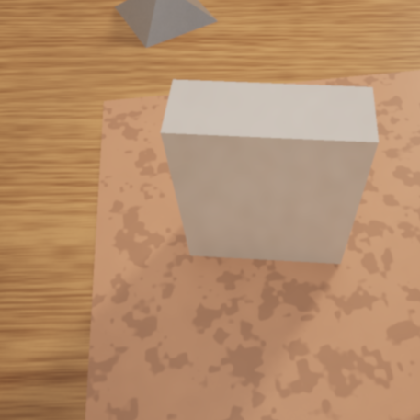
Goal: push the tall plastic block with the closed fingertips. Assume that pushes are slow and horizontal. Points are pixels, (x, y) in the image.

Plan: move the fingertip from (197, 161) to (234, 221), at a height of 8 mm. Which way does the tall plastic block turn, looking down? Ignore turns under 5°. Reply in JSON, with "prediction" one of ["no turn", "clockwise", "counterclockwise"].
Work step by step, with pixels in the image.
In the image, it goes mostly down.
The center of mass is at (267, 183). Projected to the push's height, it's at (266, 227).
The push's line passes left of the center of mass.
Pushing down, left of the center of mass, turns it counterclockwise.
Answer: {"prediction": "counterclockwise"}
